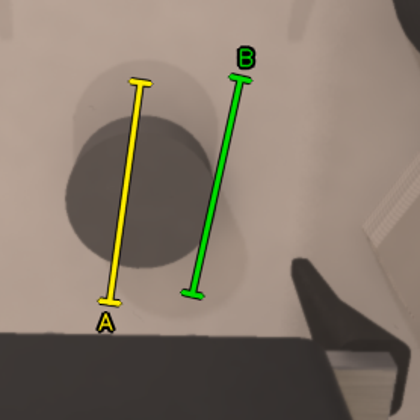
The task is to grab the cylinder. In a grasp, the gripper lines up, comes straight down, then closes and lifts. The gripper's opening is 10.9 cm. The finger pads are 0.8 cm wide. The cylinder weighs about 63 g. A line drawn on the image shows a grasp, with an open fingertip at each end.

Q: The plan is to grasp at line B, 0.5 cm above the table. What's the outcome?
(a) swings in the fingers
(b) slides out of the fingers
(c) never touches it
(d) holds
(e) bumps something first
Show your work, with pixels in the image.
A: Open fingertips: (192, 294) and (240, 78)
Way in: clear.
The fingers overlap it by 1.7 cm from their tips.
They meet a corner or a slope.
That's too steep for friction to hold.
Answer: b
